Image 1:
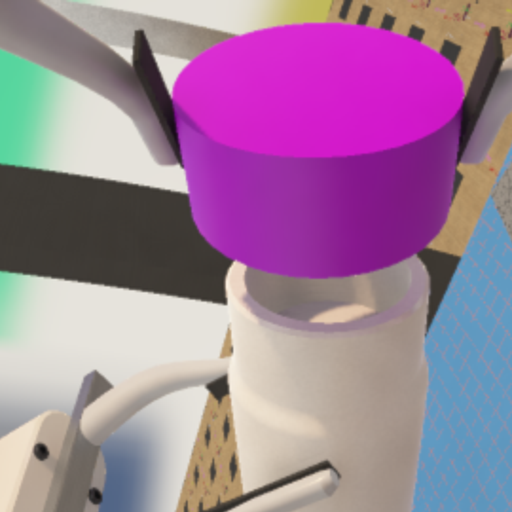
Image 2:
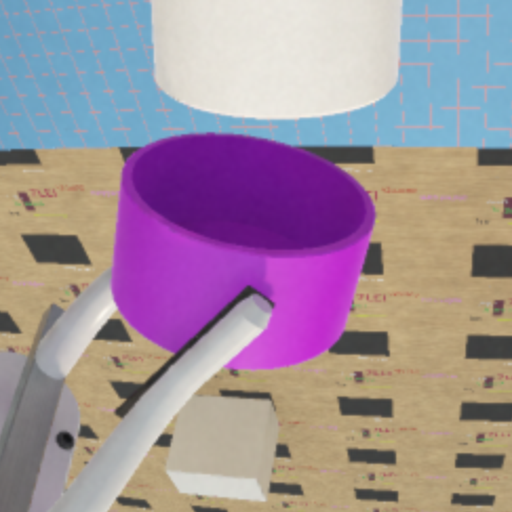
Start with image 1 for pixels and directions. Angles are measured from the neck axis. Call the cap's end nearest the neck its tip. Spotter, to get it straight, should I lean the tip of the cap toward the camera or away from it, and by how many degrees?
Toward the camera, 10.4°
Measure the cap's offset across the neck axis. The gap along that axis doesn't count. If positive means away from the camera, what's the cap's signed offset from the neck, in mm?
-4.3 mm
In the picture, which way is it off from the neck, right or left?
left
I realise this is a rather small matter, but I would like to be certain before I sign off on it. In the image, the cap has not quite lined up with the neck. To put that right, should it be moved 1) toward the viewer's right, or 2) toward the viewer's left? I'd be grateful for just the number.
1
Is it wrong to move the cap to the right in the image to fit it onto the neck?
No
